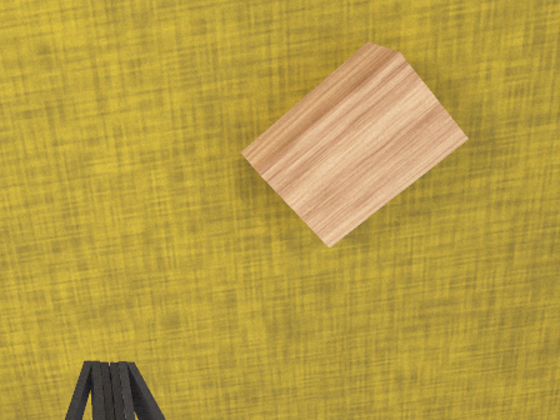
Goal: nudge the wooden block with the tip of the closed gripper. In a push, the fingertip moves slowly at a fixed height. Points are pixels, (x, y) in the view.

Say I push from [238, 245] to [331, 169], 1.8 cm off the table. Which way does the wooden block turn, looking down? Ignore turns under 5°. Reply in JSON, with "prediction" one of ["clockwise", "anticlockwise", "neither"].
{"prediction": "neither"}
